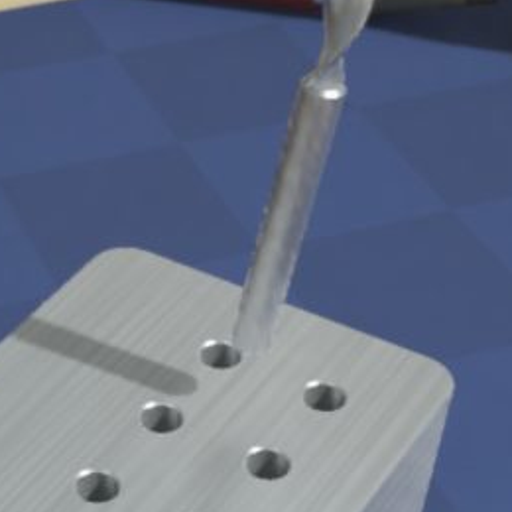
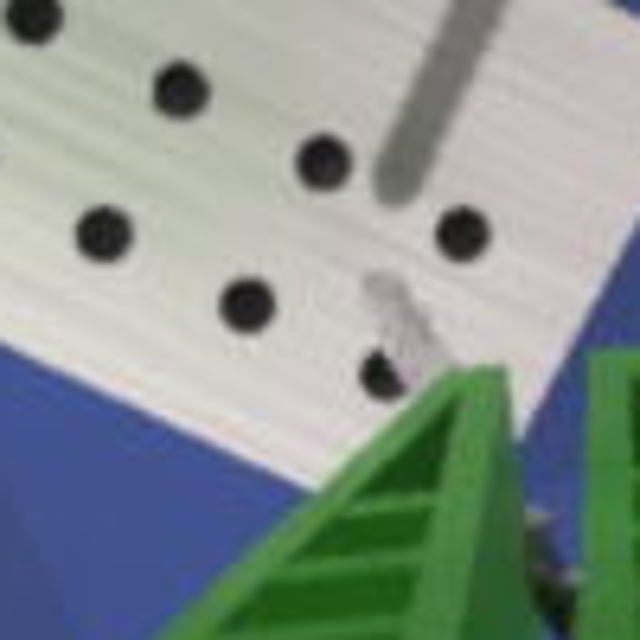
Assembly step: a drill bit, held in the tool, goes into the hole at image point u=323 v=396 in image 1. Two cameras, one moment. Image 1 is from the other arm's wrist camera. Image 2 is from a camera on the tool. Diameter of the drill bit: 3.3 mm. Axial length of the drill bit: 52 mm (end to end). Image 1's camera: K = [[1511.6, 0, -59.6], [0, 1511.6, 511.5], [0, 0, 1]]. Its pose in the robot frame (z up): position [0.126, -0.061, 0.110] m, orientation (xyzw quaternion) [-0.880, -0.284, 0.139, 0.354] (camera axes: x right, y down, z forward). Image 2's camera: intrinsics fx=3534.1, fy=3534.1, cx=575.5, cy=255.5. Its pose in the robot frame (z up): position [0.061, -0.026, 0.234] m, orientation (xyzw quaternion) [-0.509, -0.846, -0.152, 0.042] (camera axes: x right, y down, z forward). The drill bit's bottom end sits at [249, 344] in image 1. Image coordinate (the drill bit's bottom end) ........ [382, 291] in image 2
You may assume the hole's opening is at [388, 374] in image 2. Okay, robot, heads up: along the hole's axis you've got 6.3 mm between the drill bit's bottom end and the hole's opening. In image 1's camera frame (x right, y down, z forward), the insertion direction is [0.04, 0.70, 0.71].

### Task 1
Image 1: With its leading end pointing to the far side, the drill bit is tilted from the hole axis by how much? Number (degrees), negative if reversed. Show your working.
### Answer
If it were straight, the drill bit would be seen about 51° from end-on
It's seen about 54° from end-on
Its tail end leans 54 - 51 = 3° to the far side, so its leading end points to the near side
Answer: -3
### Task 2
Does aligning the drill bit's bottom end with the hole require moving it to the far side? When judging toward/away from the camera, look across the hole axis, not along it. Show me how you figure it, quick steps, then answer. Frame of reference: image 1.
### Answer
Image 1: leading end at [249, 344], hole at [323, 396]
Image 2: leading end at [382, 291], hole at [388, 374]
Let g be the gap along the axis, d the offset away from image 1's camera, and s the offset to the right in image 1
s ≈ -6.6 mm
In image 1 it looks 3.2 mm out along the axis: 0.76 g + 0.64 d + 0.02 s = 3.2
In image 2 it looks 2.6 mm across the axis (right is positive): 0.76 d - 0.65 s = 2.6
Solving: g = 6.3 mm, d = -2.2 mm
Answer: Yes
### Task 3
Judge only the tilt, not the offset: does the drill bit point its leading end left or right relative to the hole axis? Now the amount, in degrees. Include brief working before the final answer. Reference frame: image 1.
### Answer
Leading end at [249, 344]
20 mm back along its center line: [312, 124]
If it were straight, that would be at [277, 126]
The difference has a component of 33.6 px right
At about 14.21 px/mm, that's 33.6 / 14.21 = 2.4 mm
Its tail end leans asin(2.4 / 20) = 7° that way, so its leading end points left
Answer: Left, 7°
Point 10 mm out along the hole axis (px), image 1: [340, 300]
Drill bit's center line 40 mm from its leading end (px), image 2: [549, 567]
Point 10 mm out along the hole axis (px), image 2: [418, 415]
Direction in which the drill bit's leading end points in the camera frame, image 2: [-0.26, -0.33, 0.91]
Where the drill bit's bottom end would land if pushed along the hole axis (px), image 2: [364, 268]
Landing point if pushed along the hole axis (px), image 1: [242, 402]
